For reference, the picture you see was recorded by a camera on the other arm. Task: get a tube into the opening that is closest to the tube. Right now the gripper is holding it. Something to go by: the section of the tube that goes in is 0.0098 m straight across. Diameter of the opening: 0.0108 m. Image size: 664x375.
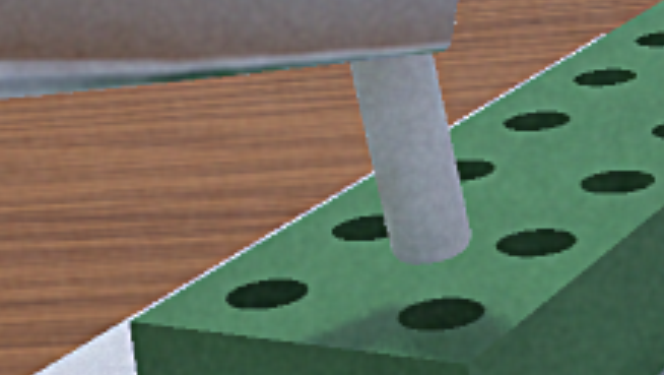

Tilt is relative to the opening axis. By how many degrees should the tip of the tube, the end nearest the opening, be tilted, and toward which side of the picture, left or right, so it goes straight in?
6° to the left
